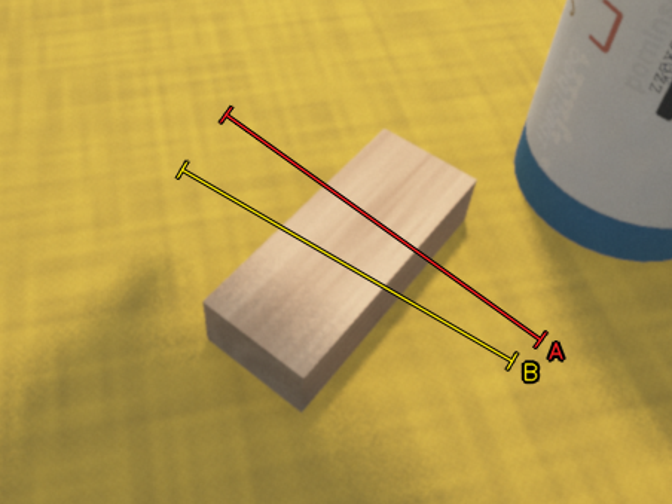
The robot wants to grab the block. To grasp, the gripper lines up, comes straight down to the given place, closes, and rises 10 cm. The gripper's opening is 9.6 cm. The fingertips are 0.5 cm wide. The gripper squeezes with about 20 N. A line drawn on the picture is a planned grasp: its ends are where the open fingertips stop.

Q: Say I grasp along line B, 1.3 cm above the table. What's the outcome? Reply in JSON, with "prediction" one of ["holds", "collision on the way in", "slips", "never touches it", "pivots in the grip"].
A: {"prediction": "holds"}
